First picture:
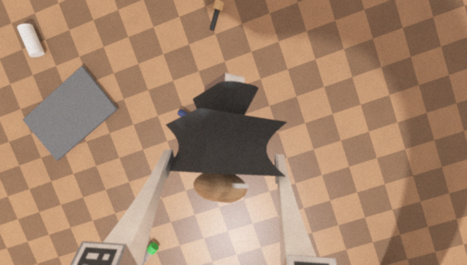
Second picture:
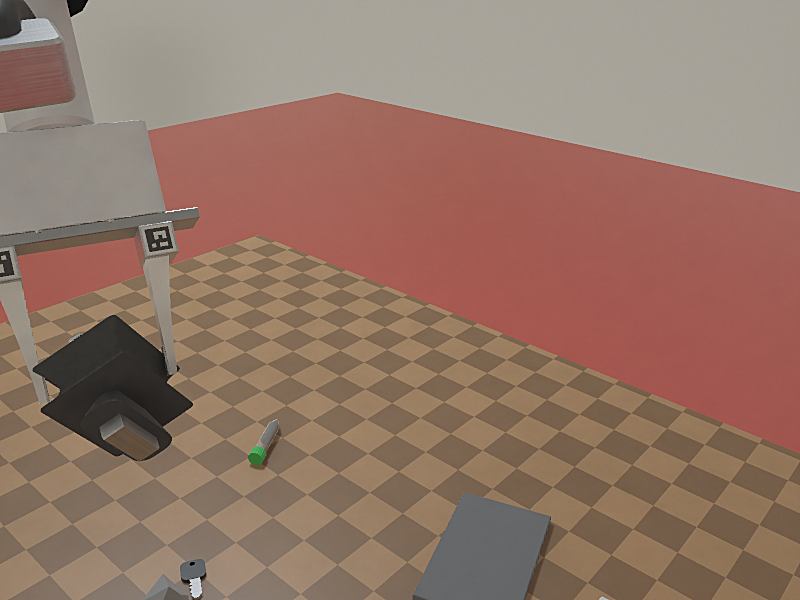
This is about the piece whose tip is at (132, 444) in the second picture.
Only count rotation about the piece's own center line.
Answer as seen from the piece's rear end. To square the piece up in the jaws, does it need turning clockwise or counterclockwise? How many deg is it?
Counterclockwise, 32°
